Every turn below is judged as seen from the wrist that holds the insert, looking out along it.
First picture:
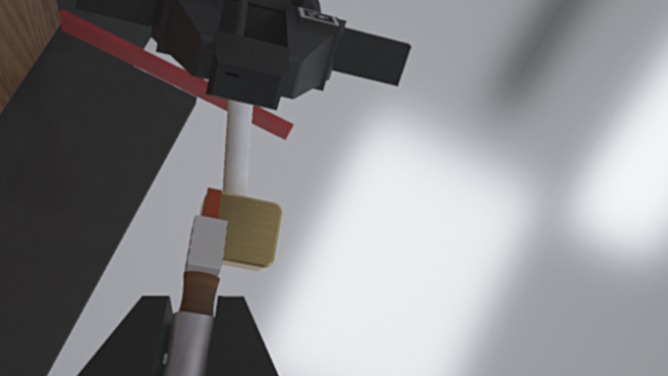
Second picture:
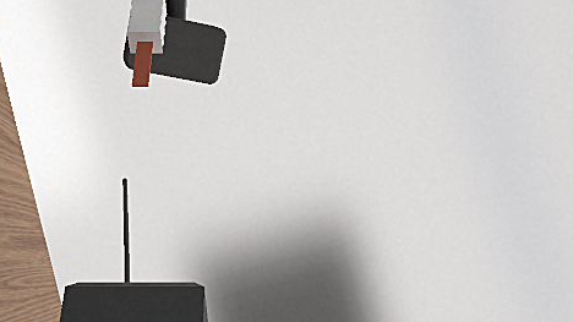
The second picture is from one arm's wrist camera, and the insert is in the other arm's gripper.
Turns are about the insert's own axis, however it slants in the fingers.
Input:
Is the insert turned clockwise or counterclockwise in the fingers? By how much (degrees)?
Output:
clockwise, 14.4°
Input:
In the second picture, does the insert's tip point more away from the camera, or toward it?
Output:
toward
